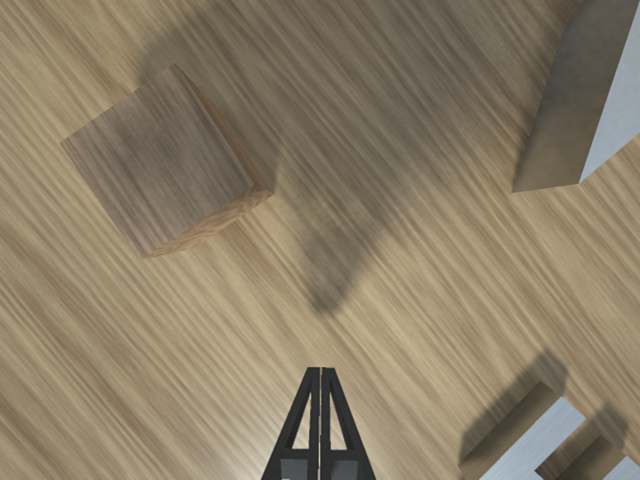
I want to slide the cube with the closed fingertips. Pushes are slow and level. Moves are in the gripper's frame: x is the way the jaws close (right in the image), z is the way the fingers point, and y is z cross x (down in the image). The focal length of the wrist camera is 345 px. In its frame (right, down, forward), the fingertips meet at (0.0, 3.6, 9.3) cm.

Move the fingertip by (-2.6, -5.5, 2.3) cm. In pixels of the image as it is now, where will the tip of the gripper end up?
(224, 148)

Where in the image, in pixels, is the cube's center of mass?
(185, 172)

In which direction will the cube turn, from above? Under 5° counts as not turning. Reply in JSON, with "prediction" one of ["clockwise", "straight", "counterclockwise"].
{"prediction": "counterclockwise"}

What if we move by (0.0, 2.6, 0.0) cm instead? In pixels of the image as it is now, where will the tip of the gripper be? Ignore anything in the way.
(319, 435)
